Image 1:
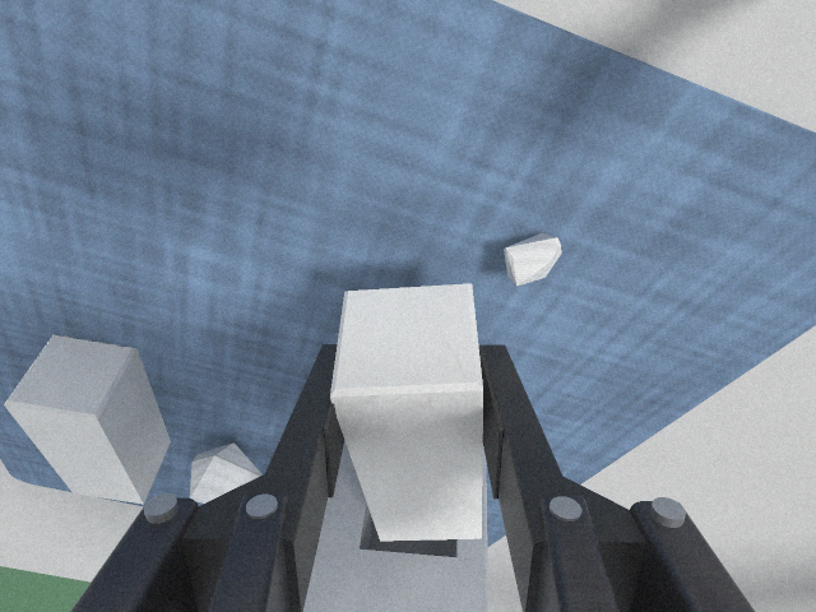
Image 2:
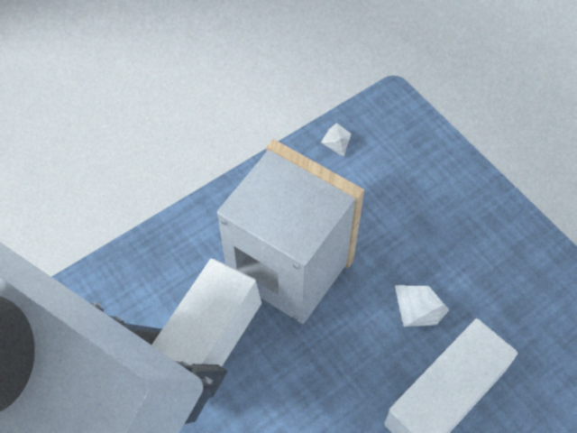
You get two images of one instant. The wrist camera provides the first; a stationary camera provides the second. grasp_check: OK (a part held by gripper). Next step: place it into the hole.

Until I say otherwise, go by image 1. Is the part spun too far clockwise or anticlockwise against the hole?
anticlockwise

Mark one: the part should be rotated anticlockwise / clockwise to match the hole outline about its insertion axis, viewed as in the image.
clockwise

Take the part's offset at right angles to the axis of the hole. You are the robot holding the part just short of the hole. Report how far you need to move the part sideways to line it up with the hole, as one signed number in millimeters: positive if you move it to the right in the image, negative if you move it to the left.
-6.1 mm

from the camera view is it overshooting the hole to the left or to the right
to the right

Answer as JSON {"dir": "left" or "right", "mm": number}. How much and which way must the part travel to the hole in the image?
{"dir": "left", "mm": 6.1}

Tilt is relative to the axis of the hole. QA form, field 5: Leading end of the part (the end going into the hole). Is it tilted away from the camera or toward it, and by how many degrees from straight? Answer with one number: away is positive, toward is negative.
-2°

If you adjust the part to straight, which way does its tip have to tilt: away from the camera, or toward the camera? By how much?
Away from the camera, 2 degrees

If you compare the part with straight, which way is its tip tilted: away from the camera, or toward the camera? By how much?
Toward the camera, 2 degrees

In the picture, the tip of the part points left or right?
right
